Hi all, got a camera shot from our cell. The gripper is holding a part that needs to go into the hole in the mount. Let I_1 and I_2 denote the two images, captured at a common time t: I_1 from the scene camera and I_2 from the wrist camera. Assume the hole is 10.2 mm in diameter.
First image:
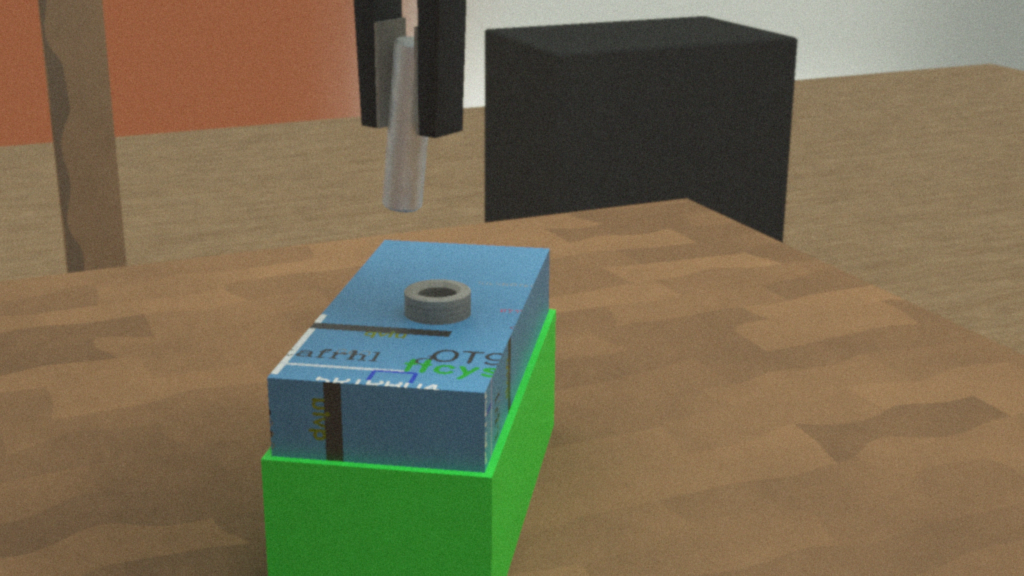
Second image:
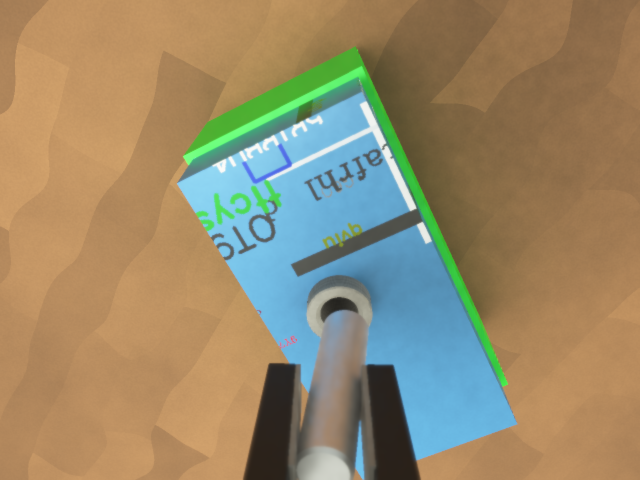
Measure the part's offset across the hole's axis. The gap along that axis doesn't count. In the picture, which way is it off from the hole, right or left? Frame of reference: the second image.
right
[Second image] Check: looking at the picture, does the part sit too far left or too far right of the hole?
Too far right
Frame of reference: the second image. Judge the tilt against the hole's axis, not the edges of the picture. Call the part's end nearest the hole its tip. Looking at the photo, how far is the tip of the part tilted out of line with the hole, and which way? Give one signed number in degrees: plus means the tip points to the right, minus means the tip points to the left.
7°
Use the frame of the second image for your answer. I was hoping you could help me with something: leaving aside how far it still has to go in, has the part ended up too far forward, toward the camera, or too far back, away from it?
forward
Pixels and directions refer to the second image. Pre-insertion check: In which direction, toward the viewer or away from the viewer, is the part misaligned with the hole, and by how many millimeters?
Toward the viewer, 12.5 mm
